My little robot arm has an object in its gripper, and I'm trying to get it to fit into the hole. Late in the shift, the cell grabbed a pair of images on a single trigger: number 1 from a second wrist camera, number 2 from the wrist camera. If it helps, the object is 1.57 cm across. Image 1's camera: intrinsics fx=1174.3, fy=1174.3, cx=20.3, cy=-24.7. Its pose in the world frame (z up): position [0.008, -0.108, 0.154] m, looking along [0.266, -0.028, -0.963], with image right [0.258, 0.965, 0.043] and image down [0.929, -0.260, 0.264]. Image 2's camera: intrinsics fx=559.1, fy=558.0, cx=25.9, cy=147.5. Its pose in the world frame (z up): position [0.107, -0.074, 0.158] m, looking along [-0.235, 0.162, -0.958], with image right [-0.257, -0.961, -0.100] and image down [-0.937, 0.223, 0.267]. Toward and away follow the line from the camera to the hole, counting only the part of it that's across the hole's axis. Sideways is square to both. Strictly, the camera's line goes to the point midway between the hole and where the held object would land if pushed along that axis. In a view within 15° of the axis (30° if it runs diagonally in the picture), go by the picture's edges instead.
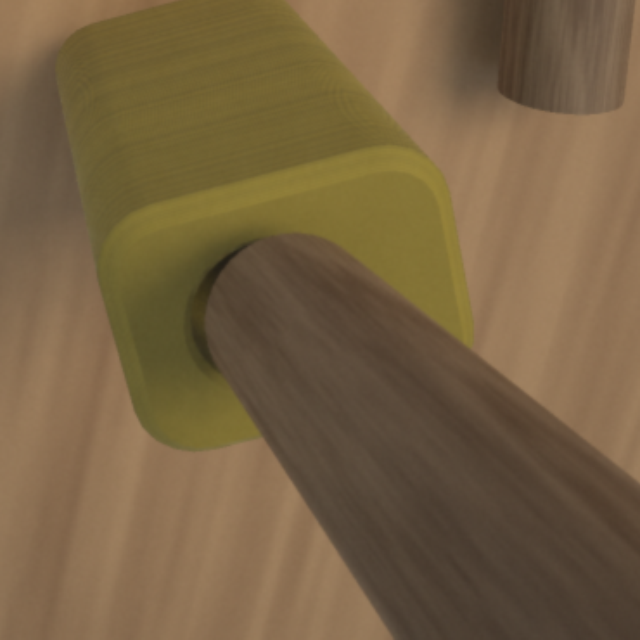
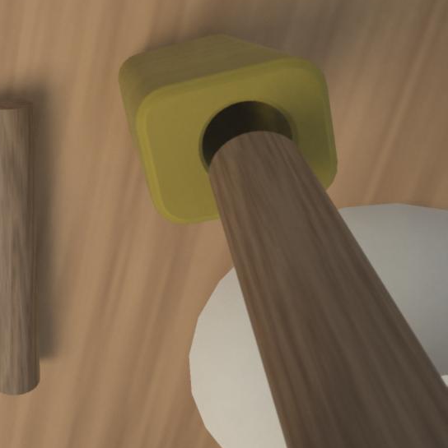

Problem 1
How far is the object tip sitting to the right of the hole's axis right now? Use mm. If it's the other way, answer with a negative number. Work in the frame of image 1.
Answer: 1.3
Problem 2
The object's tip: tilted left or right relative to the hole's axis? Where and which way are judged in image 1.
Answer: left
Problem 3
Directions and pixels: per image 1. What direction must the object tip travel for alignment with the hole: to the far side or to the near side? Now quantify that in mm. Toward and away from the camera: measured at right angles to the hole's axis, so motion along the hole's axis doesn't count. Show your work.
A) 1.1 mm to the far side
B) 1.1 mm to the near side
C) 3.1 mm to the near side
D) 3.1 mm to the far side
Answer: Image 1: tip at [291, 319], hole at [275, 319]
Image 2: tip at [255, 171], hole at [248, 144]
Let g be the gap along the axis, d the offset away from image 1's camera, and s the offset to the right in image 1
s ≈ 1.3 mm
In image 1 it looks 0.6 mm out along the axis: 0.57 g + 0.82 d - 0.01 s = 0.6
In image 2 it looks 4.2 mm out along the axis: 0.37 g - 0.86 d - 0.36 s = 4.2
Solving: g = 5.5 mm, d = -3.1 mm
Answer: D
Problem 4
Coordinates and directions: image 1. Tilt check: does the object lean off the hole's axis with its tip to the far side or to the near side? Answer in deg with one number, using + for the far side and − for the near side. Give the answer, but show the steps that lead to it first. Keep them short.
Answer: Tip at [291, 319]
30 mm back along its center line: [438, 480]
If it were straight, that would be at [415, 574]
The difference has a component of 68.3 px to the near side
At about 12.79 px/mm, that's 68.3 / 12.79 = 5.3 mm
Its back end leans asin(5.3 / 30) = 10° that way, so its tip points to the far side
Answer: 10
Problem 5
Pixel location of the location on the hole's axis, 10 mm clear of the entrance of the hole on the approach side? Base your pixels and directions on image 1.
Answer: [305, 382]
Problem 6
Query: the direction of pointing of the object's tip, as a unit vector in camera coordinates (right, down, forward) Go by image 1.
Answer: [-0.08, -0.05, 1.00]
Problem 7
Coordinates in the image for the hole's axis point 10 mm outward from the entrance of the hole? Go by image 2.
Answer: [265, 160]
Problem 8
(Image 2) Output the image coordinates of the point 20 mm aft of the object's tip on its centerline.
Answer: [287, 242]
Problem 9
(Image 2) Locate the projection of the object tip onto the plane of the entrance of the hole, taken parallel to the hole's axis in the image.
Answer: [246, 162]
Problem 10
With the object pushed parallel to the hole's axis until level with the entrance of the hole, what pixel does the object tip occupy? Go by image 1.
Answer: [276, 287]
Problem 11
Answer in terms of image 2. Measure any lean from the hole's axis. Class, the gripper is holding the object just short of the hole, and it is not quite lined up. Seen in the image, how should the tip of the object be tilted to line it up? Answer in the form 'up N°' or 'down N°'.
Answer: down 12°
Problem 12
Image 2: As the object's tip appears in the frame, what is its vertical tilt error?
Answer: Tip tilted up
